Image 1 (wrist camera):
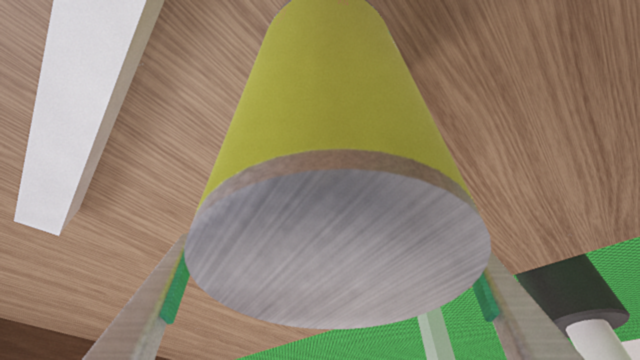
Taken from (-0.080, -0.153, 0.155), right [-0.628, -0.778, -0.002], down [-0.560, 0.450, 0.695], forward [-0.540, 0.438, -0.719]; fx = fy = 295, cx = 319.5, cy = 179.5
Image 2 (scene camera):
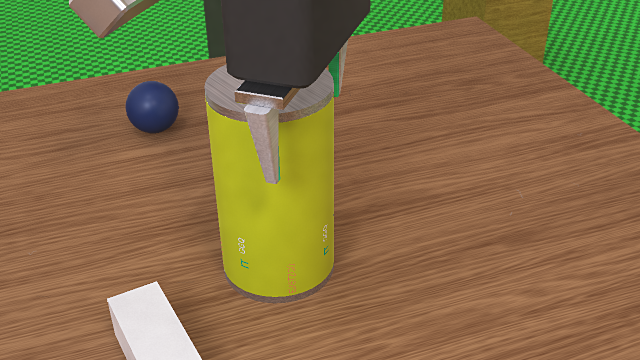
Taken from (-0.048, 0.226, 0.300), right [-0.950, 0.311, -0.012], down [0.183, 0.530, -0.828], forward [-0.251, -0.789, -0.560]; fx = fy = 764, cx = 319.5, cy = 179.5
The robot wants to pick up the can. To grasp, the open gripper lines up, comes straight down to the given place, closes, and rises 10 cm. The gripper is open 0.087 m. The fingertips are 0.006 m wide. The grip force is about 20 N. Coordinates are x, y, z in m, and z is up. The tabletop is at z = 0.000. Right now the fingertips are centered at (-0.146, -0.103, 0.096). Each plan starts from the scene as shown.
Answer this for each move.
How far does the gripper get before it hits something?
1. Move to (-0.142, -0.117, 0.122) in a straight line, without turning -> All the way
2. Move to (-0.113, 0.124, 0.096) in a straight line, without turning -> All the way
